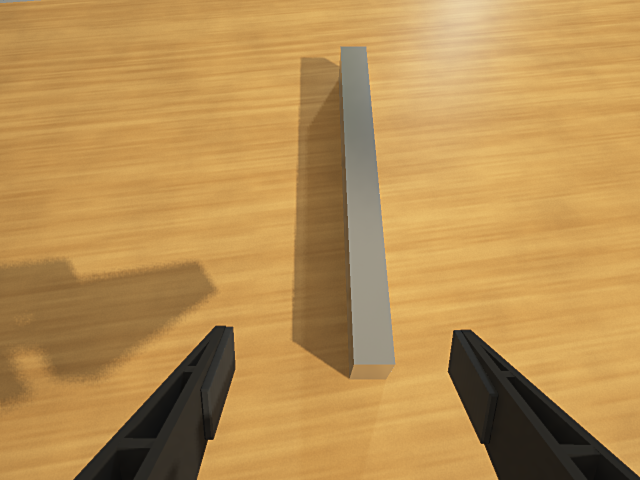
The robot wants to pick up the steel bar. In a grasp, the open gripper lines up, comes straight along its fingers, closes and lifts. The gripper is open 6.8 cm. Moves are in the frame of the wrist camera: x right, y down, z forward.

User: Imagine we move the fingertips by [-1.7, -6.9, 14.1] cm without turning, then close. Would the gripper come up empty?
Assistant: Yes.

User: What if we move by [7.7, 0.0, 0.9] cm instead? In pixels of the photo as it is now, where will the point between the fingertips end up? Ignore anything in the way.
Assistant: [570, 342]

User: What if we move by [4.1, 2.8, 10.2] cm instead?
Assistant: [406, 353]

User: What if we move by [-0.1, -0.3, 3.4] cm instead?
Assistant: [336, 319]

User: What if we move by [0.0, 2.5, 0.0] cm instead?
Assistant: [342, 427]
